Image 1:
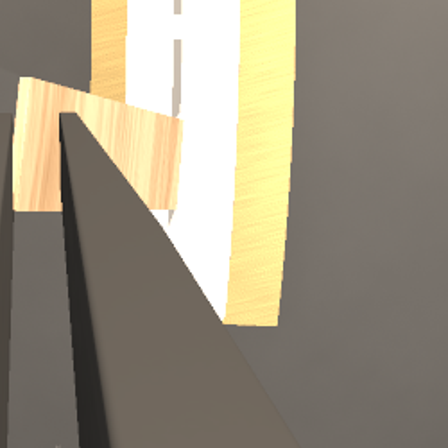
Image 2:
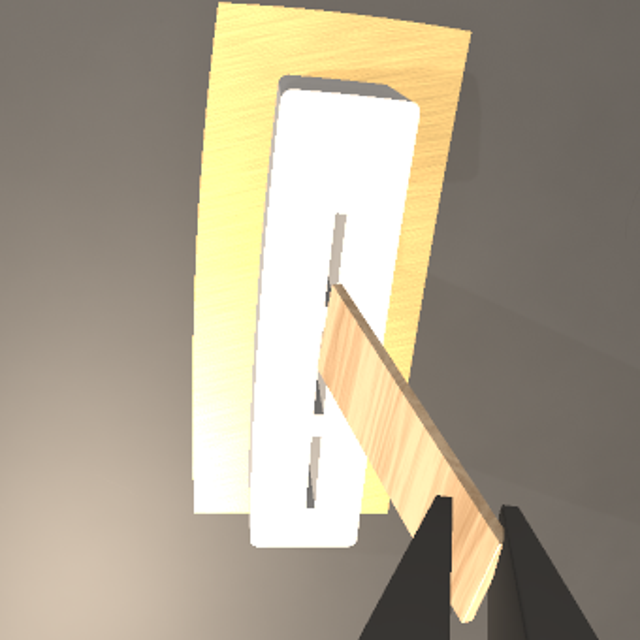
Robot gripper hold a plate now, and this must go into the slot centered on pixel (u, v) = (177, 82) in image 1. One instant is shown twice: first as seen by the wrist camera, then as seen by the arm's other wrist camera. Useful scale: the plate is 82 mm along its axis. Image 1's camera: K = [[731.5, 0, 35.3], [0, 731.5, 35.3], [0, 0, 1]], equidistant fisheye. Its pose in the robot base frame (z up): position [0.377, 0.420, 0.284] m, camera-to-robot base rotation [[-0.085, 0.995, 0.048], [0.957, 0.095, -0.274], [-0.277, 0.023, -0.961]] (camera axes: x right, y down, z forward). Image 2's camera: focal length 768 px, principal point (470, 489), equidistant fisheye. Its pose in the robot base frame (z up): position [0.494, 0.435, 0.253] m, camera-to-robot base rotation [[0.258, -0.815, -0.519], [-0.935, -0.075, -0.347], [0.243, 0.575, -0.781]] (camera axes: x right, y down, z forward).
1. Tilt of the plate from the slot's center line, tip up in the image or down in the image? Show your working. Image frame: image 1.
Tip at (176, 164)
50 mm back along its center line: (96, 154)
If it were straight, that would be at (156, 207)
The difference has a component of 47.1 px up in the image
At about 4.27 px/mm, that's 47.1 / 4.27 = 11.0 mm
Its rear end leans asin(11.0 / 50) = 13° that way, so its tip points down in the image
Answer: Down
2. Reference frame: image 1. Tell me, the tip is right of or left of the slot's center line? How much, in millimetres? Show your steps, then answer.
Tip at (176, 164), slot at (177, 82)
Gap along the axis ≈ 17.9 mm
Pushed straight in, it lands at (181, 153)
Its miss has a component of 5.8 px right
Scale that way ≈ 3.17 px/mm
Offset = 5.8 / 3.17 = 1.8 mm
Answer: Right, 1.8 mm
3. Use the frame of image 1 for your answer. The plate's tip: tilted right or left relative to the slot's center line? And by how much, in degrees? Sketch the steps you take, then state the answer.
Tip at (176, 164)
50 mm back along its center line: (96, 154)
If it were straight, that would be at (156, 207)
The difference has a component of 63.7 px left
At about 4.34 px/mm, that's 63.7 / 4.34 = 14.7 mm
Its rear end leans asin(14.7 / 50) = 17° that way, so its tip points right
Answer: Right, 17°
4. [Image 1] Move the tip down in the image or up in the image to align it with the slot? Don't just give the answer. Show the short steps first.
Tip at (176, 164), slot at (177, 82)
Gap along the axis ≈ 17.9 mm
Pushed straight in, it lands at (181, 153)
Its miss has a component of 70.9 px down in the image
Scale that way ≈ 3.17 px/mm
Offset = 70.9 / 3.17 = 22.4 mm
Answer: Up
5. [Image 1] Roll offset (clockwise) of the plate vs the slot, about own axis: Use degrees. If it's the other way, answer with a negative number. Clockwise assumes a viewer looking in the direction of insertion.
0
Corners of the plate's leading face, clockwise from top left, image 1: (176, 119), (184, 120), (176, 209), (168, 208)
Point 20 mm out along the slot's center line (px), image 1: (171, 88)
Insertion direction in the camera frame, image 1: [0.28, -0.02, 0.96]
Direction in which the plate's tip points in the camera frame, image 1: [0.54, 0.20, 0.82]
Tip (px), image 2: (328, 326)
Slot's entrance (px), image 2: (322, 374)
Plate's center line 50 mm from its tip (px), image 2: (412, 465)
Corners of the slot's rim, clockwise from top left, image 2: (321, 331), (332, 331), (323, 414), (313, 414)
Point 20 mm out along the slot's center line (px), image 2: (328, 408)
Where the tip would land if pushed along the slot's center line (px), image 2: (323, 301)
